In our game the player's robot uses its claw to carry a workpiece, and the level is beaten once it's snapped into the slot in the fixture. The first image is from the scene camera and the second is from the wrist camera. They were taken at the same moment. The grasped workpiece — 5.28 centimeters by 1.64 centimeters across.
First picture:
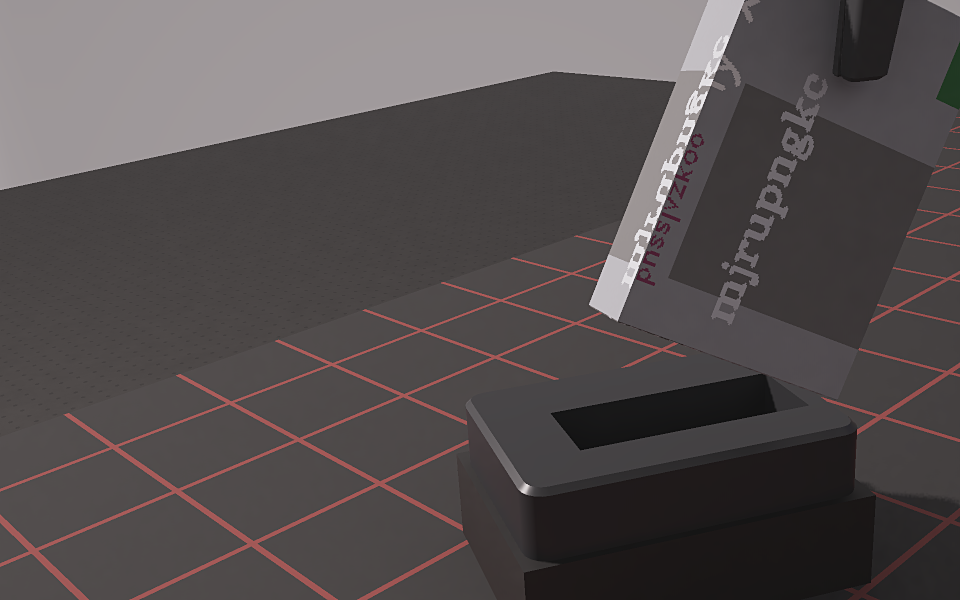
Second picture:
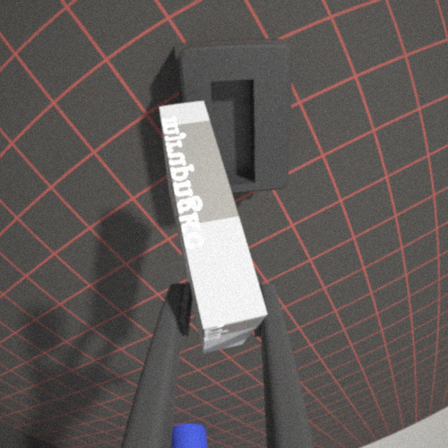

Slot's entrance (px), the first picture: (678, 409)
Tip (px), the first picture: (712, 353)
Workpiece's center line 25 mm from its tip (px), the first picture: (758, 240)
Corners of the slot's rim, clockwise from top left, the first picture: (550, 413), (765, 372), (809, 405), (580, 450)
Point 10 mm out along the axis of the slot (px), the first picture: (678, 370)
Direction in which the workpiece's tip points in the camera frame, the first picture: [-0.36, 0.93, 0.09]
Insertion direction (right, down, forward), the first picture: [0.07, 0.94, 0.34]
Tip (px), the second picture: (183, 150)
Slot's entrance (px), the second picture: (234, 135)
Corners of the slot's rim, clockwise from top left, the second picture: (210, 81), (253, 79), (255, 182), (217, 186)
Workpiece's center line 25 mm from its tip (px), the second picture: (193, 196)
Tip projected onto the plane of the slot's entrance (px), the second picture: (183, 132)
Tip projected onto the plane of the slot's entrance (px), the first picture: (712, 459)
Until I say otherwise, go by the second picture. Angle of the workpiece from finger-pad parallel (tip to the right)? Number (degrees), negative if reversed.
-14.1
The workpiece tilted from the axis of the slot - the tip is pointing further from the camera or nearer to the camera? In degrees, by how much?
28.4 deg nearer
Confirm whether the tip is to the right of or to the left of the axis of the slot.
Left
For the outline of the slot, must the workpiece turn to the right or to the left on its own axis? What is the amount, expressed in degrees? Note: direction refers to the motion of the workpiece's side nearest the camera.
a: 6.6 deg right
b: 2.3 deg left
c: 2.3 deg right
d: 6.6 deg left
b
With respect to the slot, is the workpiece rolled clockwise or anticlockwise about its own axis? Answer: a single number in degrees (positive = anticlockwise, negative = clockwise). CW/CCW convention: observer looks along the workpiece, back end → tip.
-2.3
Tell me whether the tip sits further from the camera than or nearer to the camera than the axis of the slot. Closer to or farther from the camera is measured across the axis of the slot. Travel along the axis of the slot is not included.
Nearer
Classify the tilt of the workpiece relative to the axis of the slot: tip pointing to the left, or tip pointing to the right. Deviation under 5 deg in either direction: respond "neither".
neither
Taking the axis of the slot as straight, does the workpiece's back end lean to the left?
No
